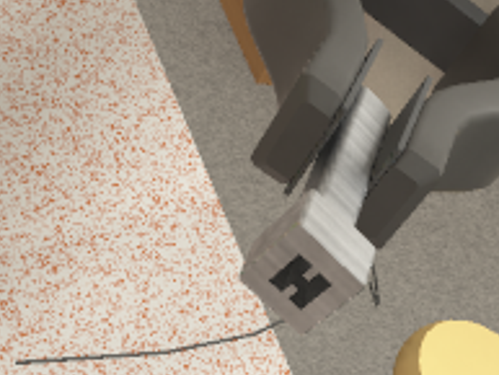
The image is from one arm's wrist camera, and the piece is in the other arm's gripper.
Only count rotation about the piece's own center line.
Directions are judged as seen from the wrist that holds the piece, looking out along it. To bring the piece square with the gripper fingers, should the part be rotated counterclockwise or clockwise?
clockwise
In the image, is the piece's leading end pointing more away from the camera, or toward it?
toward
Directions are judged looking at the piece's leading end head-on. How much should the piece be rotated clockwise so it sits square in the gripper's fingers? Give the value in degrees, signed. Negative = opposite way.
-11
